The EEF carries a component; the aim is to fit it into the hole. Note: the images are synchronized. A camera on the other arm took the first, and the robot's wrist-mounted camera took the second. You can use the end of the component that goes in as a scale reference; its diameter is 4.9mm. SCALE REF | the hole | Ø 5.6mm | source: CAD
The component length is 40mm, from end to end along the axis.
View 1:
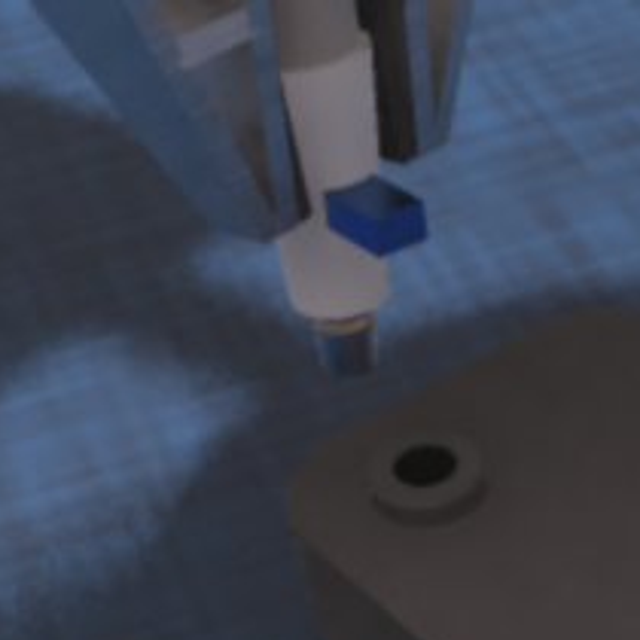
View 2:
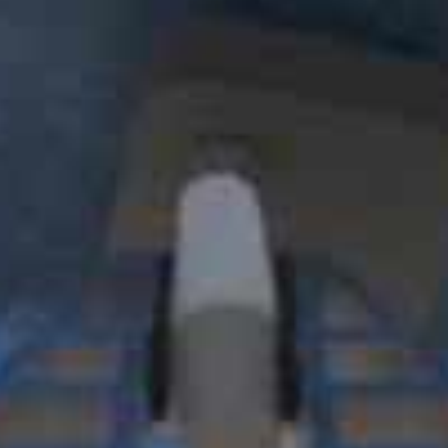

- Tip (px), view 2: (217, 170)
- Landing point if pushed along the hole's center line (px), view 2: (223, 128)
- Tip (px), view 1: (350, 363)
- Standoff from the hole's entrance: 7.6 mm
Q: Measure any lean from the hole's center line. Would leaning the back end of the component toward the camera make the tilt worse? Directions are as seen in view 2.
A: Yes
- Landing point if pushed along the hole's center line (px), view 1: (364, 434)
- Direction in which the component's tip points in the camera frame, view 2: [-0.03, -0.56, 0.83]
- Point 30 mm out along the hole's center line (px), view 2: (195, 367)
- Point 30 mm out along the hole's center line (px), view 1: (367, 150)
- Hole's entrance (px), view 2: (221, 176)
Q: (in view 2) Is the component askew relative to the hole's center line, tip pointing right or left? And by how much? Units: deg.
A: Left, 6 deg
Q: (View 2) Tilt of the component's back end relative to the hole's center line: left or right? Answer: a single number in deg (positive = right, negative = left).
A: 6
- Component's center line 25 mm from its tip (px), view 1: (304, 69)
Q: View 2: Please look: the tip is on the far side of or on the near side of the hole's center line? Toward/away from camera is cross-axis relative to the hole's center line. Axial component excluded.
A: Near side
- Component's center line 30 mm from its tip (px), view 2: (226, 361)
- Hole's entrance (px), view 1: (425, 465)
